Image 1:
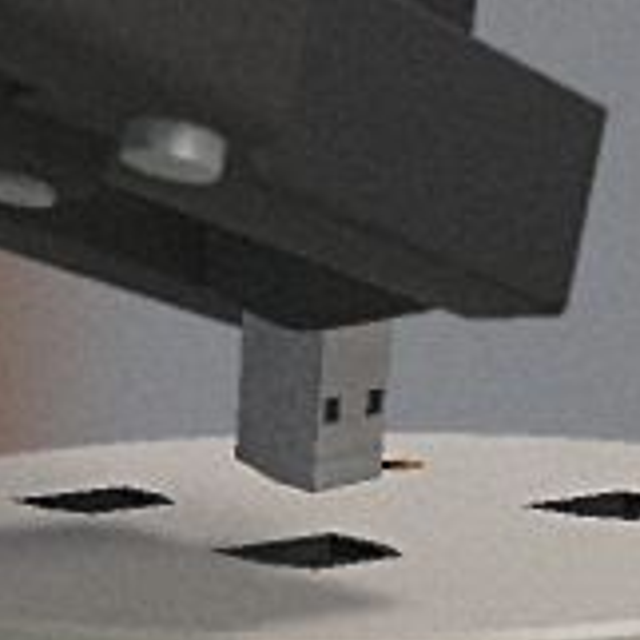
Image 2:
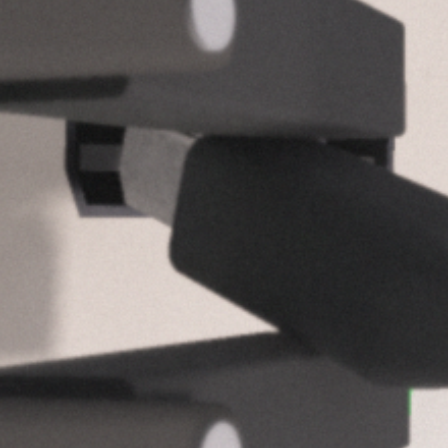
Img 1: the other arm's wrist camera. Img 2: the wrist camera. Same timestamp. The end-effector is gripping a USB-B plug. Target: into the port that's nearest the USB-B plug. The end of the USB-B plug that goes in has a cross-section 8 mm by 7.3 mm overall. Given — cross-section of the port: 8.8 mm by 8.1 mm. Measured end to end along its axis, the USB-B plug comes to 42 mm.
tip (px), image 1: (314, 468)
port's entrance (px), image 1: (315, 552)
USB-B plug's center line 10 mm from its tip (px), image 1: (324, 327)
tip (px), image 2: (161, 161)
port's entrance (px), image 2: (118, 158)
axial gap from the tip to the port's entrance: 0.0057 m
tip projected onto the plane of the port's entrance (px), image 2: (118, 158)
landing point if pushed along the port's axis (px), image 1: (315, 552)

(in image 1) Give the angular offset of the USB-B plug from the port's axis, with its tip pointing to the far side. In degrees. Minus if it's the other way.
13

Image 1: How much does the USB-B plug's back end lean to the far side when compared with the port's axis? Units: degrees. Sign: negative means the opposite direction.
-13

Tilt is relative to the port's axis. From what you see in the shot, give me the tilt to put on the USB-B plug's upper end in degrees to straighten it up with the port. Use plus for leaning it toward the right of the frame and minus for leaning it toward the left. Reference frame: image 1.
-4°

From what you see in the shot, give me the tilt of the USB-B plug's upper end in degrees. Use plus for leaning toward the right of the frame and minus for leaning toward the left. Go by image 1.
4°

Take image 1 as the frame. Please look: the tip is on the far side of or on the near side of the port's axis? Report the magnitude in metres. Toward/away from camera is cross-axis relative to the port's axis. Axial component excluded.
0.0000 m
